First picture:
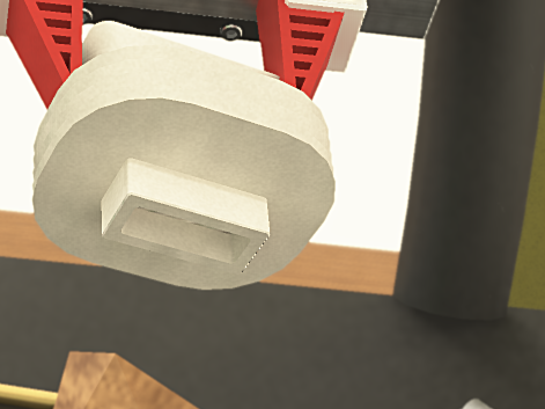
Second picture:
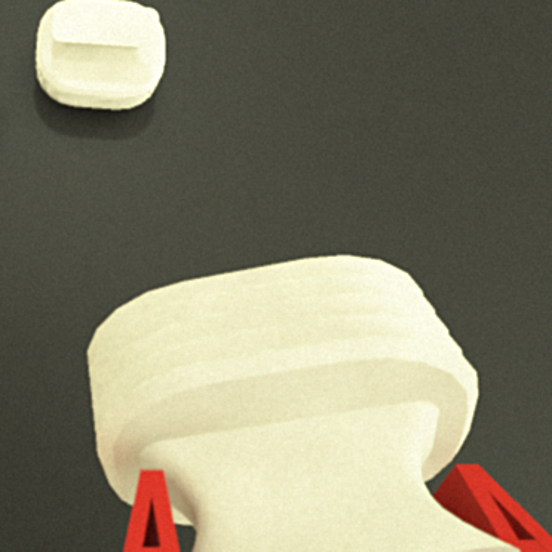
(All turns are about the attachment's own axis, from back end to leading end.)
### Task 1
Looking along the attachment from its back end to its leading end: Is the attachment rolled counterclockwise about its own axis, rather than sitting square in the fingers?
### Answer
Yes

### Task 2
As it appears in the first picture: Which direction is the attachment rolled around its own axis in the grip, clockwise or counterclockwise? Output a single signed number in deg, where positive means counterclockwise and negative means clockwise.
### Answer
-15

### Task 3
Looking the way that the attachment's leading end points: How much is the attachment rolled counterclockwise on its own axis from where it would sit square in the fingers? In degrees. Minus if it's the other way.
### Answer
+15

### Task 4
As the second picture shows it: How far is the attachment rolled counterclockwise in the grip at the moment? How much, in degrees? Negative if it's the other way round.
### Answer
+15
